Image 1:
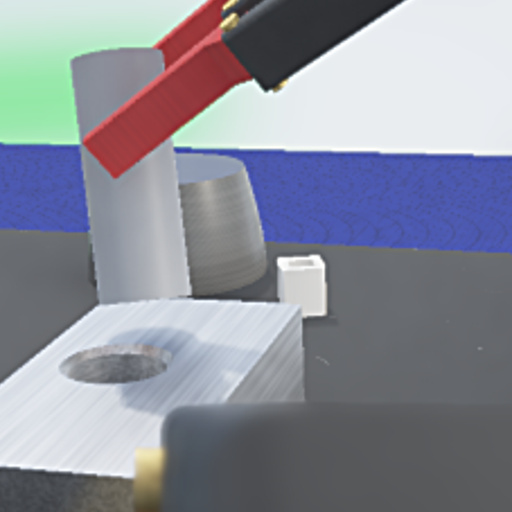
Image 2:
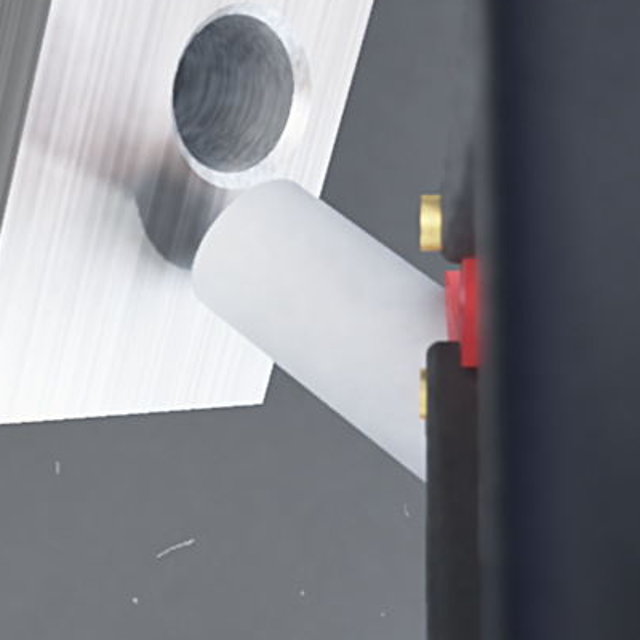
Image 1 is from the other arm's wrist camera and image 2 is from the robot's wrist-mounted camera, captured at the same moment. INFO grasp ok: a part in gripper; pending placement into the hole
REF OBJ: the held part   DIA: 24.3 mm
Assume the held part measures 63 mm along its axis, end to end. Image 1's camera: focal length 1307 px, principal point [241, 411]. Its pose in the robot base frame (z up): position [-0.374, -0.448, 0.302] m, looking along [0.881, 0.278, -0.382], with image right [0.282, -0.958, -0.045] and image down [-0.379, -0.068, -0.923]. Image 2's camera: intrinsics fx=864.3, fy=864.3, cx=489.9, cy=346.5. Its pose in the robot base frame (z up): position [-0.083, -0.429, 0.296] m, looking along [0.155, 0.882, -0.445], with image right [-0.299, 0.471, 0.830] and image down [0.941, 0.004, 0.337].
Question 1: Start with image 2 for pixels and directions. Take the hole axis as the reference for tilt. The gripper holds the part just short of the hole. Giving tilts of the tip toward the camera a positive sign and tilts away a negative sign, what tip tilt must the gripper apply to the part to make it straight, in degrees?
-10°

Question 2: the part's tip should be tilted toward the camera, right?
no

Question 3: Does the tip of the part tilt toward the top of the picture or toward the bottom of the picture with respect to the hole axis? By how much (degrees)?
up, 15°

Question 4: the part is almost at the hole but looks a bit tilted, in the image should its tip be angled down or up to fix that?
its tip should be angled down.

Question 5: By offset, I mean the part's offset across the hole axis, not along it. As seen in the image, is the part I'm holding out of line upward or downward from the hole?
downward
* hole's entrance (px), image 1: [116, 363]
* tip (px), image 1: [145, 300]
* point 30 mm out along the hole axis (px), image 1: [106, 247]
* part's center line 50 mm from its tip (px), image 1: [122, 109]
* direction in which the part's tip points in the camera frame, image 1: [0.11, 0.99, 0.09]
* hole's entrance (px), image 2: [246, 98]
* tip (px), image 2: [252, 245]
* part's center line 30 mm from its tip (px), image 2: [395, 353]
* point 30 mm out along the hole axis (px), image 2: [392, 142]
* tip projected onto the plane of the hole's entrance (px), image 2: [210, 228]
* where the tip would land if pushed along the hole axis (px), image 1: [148, 335]

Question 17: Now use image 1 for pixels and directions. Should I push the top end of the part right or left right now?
Right

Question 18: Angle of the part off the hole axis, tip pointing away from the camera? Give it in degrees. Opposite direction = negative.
-18

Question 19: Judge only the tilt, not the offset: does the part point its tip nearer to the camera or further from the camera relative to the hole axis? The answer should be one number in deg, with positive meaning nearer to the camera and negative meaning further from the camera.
18

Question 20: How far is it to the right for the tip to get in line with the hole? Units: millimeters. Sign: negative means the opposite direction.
-8.6

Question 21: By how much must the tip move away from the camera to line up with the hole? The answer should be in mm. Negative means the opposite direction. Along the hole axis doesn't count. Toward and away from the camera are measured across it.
-19.8

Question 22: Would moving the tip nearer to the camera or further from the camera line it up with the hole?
nearer
